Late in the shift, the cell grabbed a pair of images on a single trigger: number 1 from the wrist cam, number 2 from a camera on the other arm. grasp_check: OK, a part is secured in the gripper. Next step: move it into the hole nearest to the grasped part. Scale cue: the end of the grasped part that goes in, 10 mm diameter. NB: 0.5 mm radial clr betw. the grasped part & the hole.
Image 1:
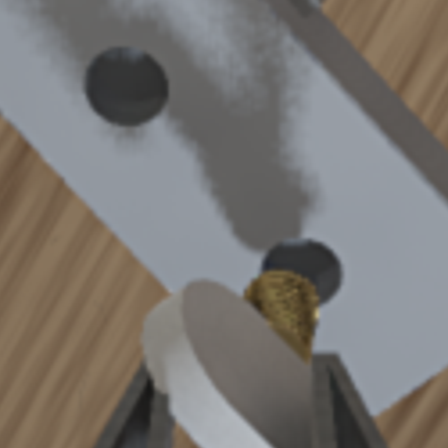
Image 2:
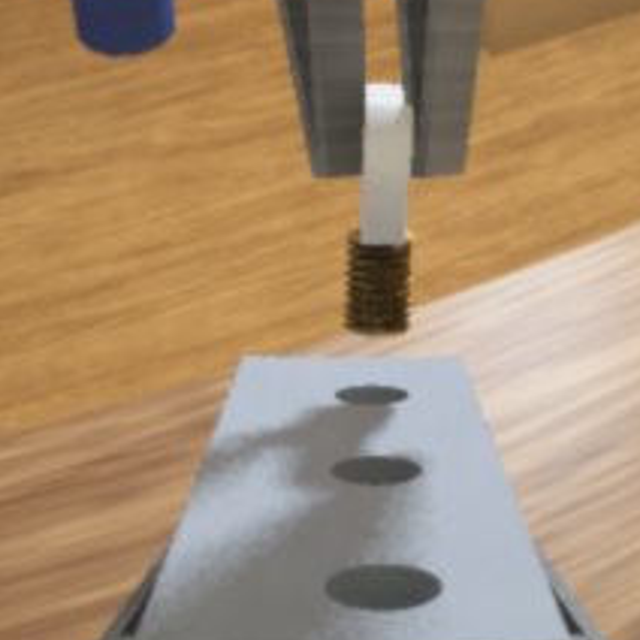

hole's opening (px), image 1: (301, 274)
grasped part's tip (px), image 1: (281, 302)
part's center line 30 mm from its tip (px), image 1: (251, 428)
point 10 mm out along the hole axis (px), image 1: (298, 309)
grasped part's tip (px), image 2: (376, 329)
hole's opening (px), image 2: (371, 395)
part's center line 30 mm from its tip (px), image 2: (386, 126)
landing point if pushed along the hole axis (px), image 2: (376, 399)
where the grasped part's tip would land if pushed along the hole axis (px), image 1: (285, 263)

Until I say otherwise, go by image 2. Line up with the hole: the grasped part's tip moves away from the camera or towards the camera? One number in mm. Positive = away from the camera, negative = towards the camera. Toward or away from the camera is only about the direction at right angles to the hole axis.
+3

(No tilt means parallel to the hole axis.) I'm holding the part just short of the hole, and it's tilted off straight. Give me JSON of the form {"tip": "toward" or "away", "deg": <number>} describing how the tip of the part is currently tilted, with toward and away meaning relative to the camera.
{"tip": "away", "deg": 2.5}

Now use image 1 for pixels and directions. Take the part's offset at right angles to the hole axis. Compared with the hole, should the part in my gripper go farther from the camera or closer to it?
It should go farther from the camera.

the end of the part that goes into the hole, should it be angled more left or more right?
left

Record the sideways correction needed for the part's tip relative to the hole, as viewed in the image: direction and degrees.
Left, 3.6°
